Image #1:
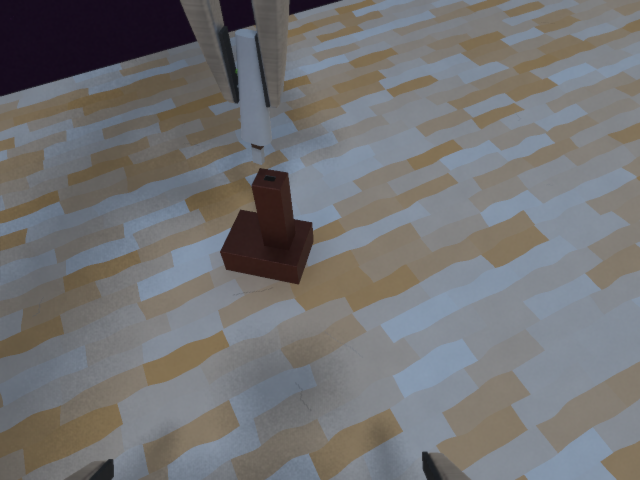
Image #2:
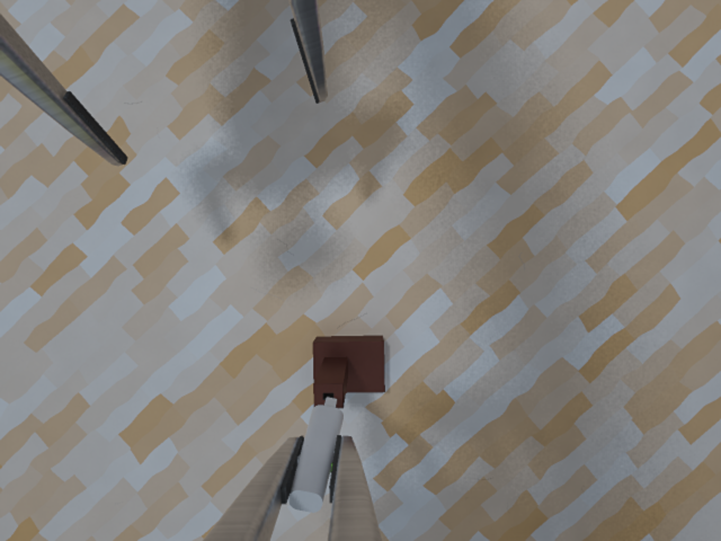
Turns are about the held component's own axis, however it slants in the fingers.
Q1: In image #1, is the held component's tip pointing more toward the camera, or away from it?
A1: Away
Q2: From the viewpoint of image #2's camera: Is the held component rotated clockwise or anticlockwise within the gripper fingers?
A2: Clockwise
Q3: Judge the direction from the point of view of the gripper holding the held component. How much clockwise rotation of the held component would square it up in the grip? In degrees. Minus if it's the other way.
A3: -11.4
